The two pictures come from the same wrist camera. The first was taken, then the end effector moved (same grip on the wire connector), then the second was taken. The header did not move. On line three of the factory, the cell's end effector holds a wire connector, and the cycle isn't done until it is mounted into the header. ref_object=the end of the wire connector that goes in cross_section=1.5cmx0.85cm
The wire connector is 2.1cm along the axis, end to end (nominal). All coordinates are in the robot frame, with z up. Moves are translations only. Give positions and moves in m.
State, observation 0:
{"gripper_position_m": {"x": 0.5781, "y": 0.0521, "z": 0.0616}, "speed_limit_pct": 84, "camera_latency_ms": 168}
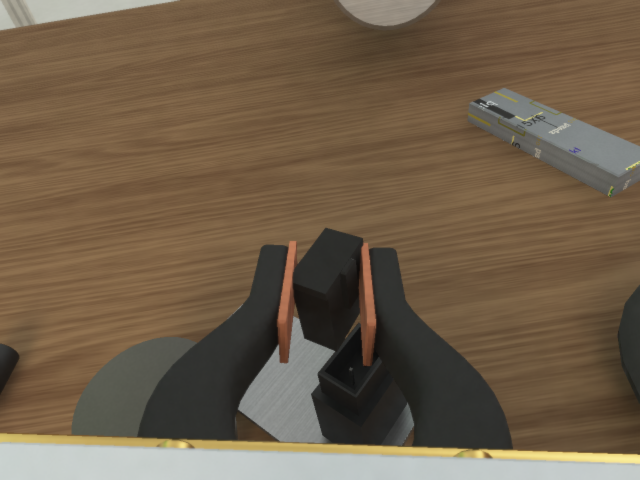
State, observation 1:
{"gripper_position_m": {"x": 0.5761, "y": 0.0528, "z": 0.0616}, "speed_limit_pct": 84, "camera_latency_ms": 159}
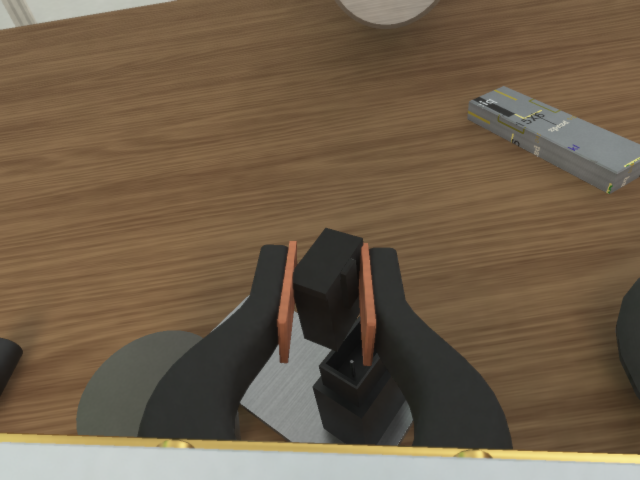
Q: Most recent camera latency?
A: 159 ms
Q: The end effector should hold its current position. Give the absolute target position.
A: {"x": 0.5761, "y": 0.0528, "z": 0.0616}
